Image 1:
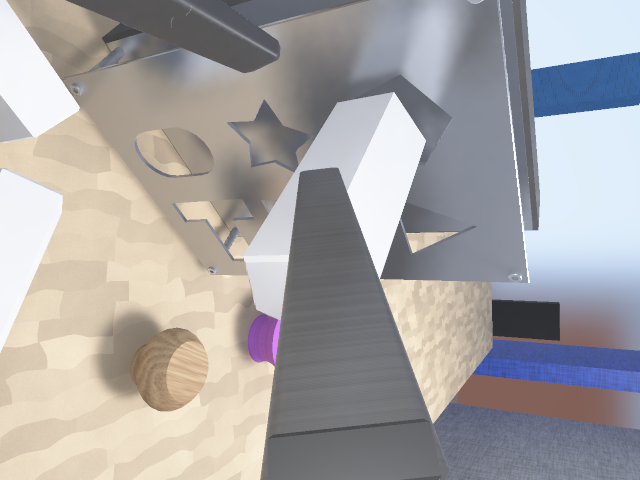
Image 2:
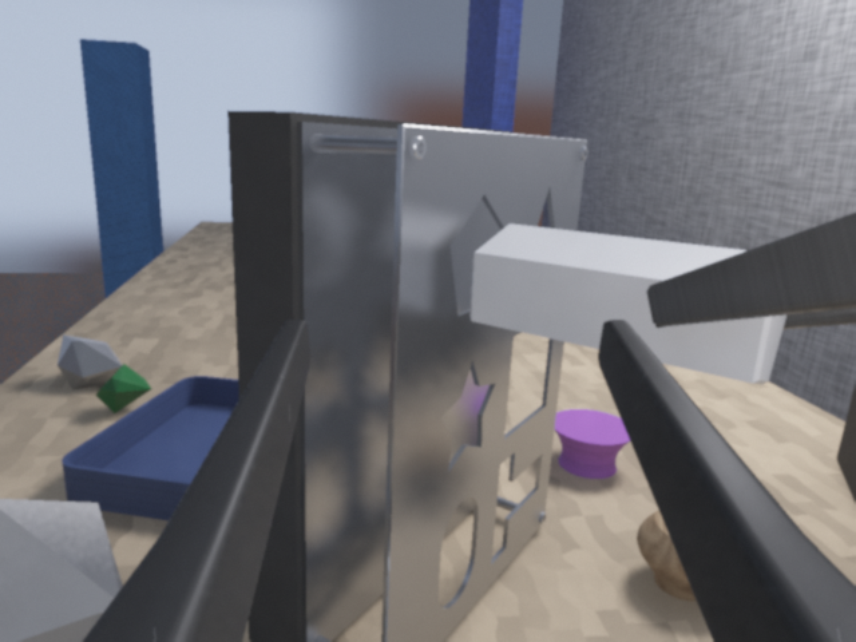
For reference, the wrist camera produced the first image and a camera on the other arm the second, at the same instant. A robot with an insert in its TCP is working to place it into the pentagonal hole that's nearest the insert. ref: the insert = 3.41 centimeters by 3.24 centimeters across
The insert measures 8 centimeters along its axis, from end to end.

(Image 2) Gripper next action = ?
Tilt the insert's tail end 4 degrees away from the camera, pivoting on its tip. Roll it 17 degrees counterclockwise, as seen from its tail end. Move the insert 5.5 mm up in the image and 1.6 mm away from the camera. Then guide it straight in.
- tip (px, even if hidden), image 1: (377, 132)
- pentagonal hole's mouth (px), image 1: (396, 125)
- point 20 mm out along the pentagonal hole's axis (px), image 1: (384, 159)
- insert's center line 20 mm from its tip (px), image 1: (362, 163)
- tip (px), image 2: (494, 278)
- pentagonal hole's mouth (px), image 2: (479, 259)
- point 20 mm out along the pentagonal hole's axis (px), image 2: (537, 267)
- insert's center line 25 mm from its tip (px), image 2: (567, 291)
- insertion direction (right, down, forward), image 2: [-0.83, -0.19, 0.52]
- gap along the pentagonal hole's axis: 7.1 mm
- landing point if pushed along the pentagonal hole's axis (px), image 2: (474, 275)
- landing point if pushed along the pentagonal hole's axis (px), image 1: (381, 120)
